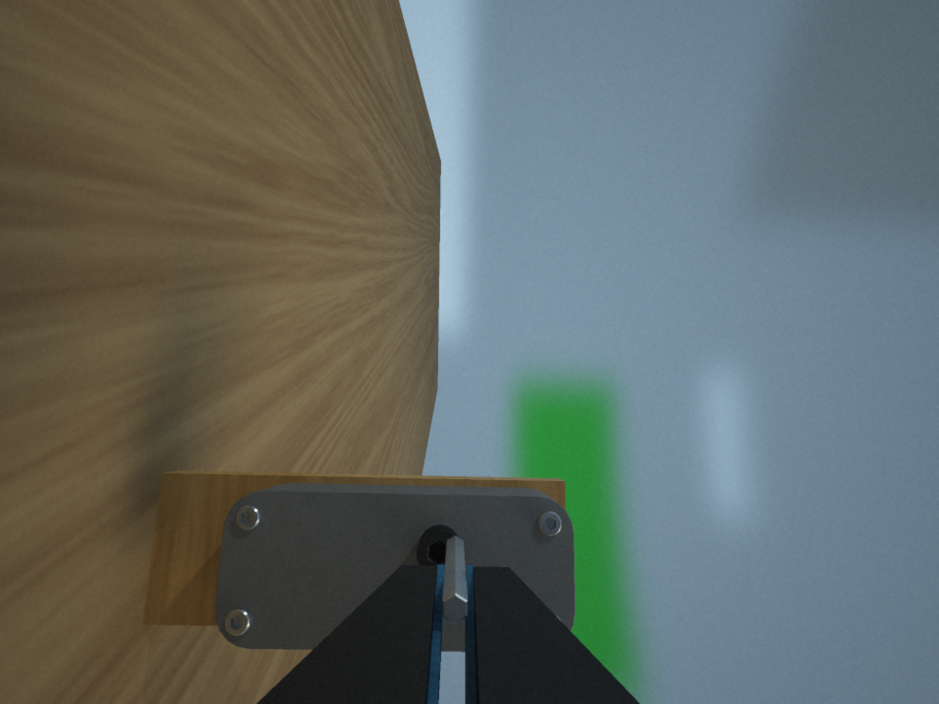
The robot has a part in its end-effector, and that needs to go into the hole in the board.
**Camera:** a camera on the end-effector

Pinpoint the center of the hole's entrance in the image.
(438, 552)
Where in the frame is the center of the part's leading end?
(455, 545)
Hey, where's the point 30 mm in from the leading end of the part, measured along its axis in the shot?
(454, 599)
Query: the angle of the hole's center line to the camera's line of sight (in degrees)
13.4°
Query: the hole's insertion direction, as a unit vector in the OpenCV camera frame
[-0.02, 0.17, 0.99]
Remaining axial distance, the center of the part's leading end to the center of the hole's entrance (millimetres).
Unclear when looking along the axis: probably 0 to 5 mm. A side view would settle it.
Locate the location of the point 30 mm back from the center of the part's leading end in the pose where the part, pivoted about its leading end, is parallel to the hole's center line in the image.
(453, 596)
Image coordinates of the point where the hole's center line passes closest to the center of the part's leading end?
(437, 556)
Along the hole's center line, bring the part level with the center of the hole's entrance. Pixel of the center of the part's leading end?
(455, 542)
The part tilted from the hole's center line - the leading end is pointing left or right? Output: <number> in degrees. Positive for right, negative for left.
-0.4
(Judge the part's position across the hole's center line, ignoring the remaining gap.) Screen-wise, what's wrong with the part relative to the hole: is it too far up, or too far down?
It's too far up on the screen.
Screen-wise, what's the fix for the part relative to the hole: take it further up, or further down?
Take it further down on the screen.
